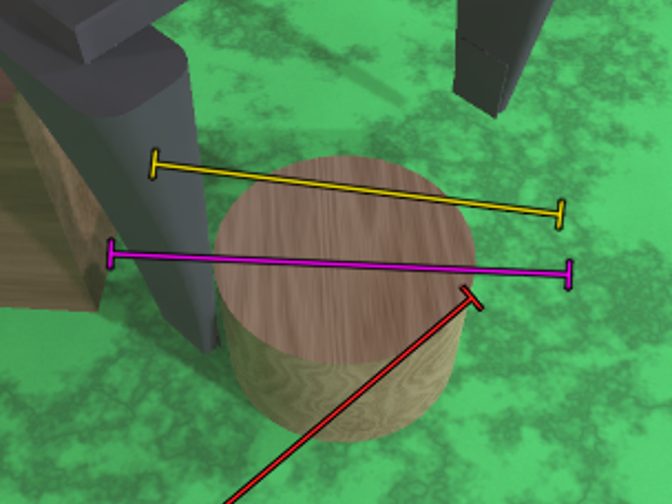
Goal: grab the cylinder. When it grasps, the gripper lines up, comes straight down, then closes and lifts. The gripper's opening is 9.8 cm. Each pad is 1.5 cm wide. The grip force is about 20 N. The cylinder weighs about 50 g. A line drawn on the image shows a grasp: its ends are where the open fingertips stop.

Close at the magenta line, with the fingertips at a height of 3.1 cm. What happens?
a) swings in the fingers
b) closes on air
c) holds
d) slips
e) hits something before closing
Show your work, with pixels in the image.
Open fingertips: [110, 253] and [568, 274]
Way in: clear.
The fingers overlap it by 0.4 cm from their tips.
Width at the pads: 5.4 cm
Once gripped, the pads press on it head-on.
Weight: about 50 g
Center of mass: [343, 300], 0.1 cm horizontally from the middle of where it's gripped
The pads can hold that.
Answer: c
